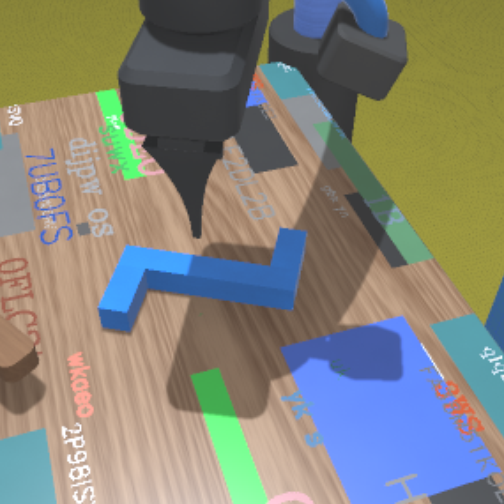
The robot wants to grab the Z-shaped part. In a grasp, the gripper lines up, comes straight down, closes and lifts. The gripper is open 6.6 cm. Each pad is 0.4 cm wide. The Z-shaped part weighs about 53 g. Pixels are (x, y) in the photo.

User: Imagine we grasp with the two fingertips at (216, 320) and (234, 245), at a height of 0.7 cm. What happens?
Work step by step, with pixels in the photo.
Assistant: Way in: clear.
The fingers overlap it by 1.0 cm from their tips.
Width at the pads: 1.7 cm
Once gripped, the pads press on it head-on.
Weight: about 53 g
Center of mass: (208, 277), 1.1 cm horizontally from the middle of where it's gripped
The pads can hold that.
Answer: It's held firmly, and lifts cleanly.
